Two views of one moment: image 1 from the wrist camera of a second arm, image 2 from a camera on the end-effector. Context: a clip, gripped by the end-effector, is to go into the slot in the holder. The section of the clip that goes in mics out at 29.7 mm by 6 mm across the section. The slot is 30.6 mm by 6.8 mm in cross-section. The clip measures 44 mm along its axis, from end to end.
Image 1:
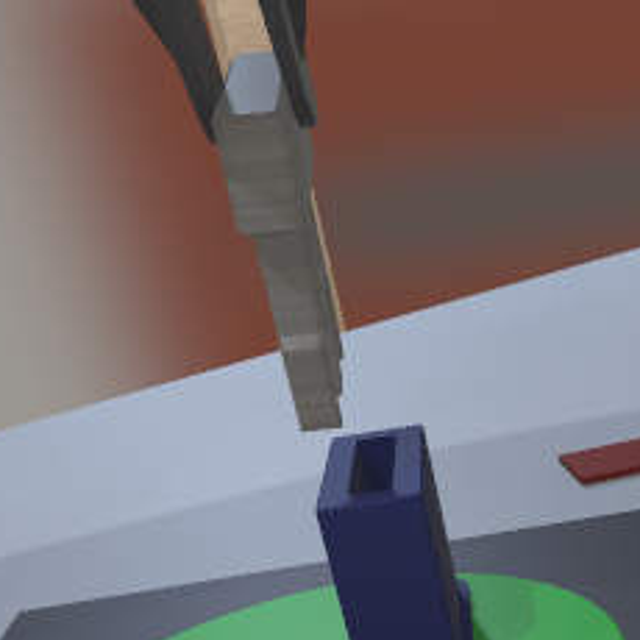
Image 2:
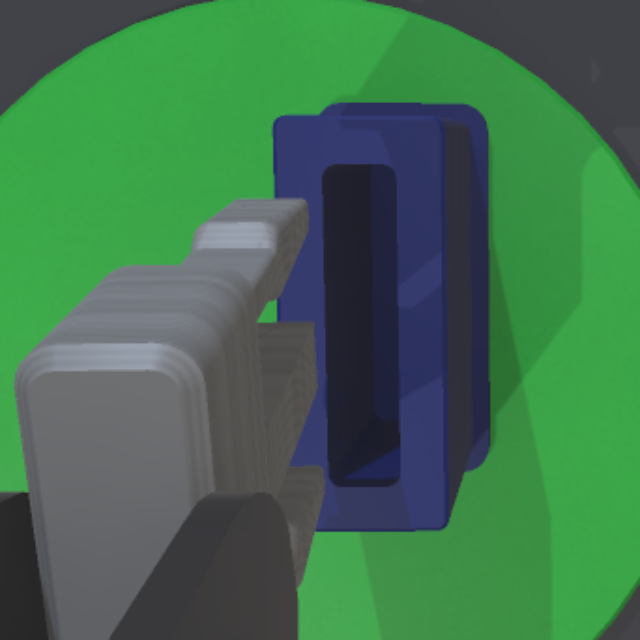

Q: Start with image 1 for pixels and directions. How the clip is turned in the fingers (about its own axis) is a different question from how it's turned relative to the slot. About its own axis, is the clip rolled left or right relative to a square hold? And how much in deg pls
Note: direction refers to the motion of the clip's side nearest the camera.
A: left, 1°
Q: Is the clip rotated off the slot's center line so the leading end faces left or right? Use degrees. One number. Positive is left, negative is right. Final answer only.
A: 1
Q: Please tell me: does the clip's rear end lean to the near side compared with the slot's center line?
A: yes
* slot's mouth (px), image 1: [373, 463]
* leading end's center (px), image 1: [323, 390]
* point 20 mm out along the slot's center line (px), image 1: [342, 334]
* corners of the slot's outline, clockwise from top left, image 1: [356, 440], [396, 434], [392, 488], [346, 496]
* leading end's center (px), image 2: [280, 353]
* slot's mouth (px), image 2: [361, 327]
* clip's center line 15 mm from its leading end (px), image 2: [245, 427]
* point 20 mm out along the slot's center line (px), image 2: [320, 365]
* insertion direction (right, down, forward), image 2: [-0.04, -0.11, 0.99]
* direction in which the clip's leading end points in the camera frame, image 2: [-0.09, -0.30, 0.95]
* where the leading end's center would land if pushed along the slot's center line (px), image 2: [310, 331]
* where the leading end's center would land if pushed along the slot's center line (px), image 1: [342, 468]
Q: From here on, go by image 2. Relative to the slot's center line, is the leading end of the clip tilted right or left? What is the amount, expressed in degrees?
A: left, 3°
